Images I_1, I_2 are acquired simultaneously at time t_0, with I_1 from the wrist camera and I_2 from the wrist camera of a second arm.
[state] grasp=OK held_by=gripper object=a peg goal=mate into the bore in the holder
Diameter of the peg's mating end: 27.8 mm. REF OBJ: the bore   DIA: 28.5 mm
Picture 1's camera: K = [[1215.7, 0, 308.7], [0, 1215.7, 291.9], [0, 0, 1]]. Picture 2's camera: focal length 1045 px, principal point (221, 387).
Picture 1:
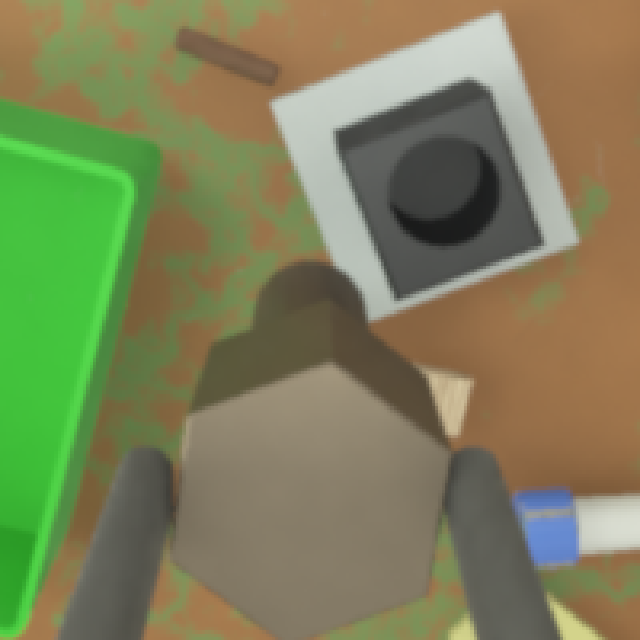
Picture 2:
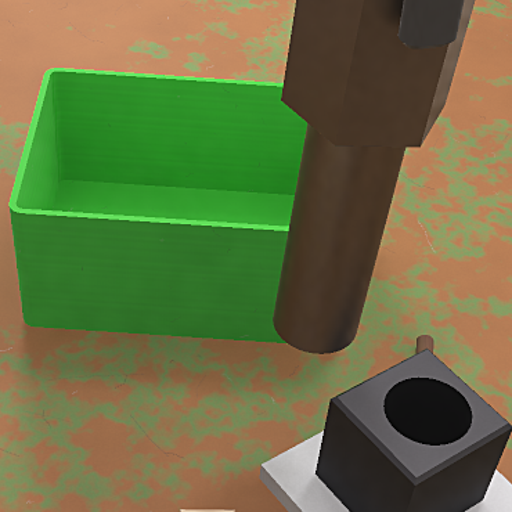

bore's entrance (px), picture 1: (444, 192)
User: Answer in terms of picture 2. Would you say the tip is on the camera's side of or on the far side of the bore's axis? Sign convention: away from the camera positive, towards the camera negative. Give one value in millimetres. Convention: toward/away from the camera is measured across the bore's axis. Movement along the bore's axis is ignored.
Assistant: 15.5
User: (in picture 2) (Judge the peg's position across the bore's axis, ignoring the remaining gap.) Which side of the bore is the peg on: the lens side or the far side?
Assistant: the far side
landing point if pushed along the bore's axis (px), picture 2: (310, 347)
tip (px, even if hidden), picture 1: (310, 314)
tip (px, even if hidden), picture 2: (314, 327)
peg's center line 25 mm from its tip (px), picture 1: (310, 338)
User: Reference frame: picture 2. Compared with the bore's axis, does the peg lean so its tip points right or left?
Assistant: left
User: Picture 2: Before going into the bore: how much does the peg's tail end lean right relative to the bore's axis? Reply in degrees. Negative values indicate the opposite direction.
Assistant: 2
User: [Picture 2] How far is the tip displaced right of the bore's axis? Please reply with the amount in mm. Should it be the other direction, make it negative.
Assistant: -41.8
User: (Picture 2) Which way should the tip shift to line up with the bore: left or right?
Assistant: right
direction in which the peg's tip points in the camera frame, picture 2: [-0.09, 0.66, 0.74]
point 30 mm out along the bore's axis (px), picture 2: (448, 345)
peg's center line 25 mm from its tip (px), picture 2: (326, 270)
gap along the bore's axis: 9.6 mm
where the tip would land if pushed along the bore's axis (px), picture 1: (310, 304)
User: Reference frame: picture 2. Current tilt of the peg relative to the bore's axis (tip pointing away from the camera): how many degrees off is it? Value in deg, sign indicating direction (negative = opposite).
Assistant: -1
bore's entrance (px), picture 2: (427, 410)
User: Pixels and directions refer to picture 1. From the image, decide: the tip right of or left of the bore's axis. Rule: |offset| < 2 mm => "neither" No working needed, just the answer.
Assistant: left
